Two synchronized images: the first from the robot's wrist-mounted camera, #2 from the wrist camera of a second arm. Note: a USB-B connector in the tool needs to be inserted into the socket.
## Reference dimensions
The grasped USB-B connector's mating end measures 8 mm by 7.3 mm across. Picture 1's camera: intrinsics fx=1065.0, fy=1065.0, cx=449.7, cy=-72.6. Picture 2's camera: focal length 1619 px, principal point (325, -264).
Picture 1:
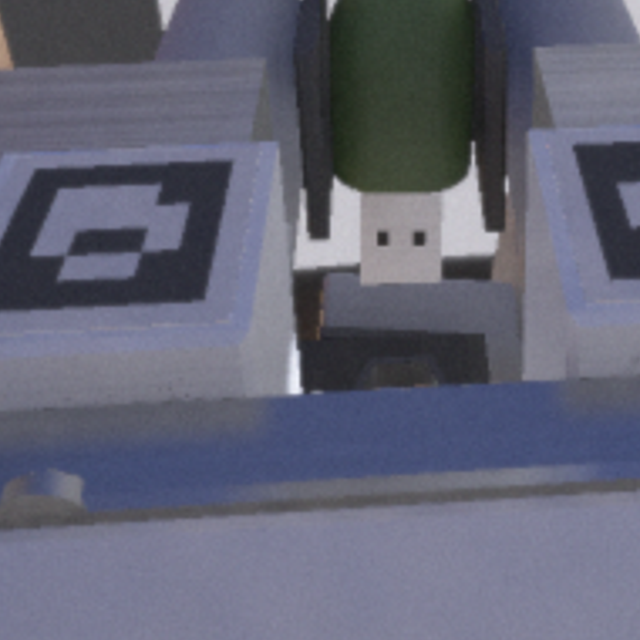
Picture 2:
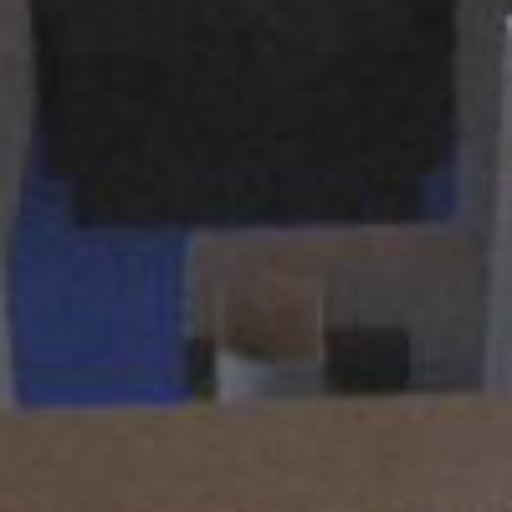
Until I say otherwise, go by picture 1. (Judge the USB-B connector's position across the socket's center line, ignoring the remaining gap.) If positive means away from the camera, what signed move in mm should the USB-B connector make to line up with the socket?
+1 mm
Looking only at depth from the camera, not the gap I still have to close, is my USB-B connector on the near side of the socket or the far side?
It's on the near side.
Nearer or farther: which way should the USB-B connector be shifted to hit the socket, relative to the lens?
Farther
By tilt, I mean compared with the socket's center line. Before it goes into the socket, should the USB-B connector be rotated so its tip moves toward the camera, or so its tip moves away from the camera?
It should be rotated so its tip moves away from the camera.
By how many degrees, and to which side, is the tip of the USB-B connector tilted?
1.6° to the left
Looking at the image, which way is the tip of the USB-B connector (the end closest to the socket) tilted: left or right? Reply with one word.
left
